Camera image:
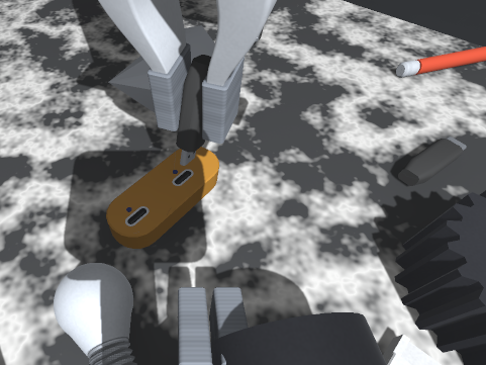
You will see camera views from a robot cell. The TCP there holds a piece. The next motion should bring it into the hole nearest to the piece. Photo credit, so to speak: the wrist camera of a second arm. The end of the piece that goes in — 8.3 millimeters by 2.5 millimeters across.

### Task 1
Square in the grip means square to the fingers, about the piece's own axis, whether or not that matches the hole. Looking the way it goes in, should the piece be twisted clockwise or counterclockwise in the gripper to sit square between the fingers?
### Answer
It should be twisted counterclockwise in the gripper.
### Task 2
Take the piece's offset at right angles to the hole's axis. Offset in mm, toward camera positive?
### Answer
-1.8 mm
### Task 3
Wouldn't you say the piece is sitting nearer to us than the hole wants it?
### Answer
No
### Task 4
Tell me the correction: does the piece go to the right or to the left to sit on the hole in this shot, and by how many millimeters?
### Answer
To the left, 1.6 millimeters
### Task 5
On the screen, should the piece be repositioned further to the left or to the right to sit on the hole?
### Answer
It should be repositioned further to the left.
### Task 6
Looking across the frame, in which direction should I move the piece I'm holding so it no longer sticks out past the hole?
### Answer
To the left.
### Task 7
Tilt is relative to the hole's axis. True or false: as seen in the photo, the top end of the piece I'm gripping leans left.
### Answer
False
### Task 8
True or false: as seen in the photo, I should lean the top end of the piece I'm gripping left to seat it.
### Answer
True
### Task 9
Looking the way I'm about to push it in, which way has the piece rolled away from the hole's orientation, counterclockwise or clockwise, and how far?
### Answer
Counterclockwise, 8°.
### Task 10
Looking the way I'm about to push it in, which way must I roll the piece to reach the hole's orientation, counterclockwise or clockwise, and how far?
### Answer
Clockwise, 8°.
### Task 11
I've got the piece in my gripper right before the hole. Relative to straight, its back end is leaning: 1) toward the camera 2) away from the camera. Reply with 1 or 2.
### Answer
2
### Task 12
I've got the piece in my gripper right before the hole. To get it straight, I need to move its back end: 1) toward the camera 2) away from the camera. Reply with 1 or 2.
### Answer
1
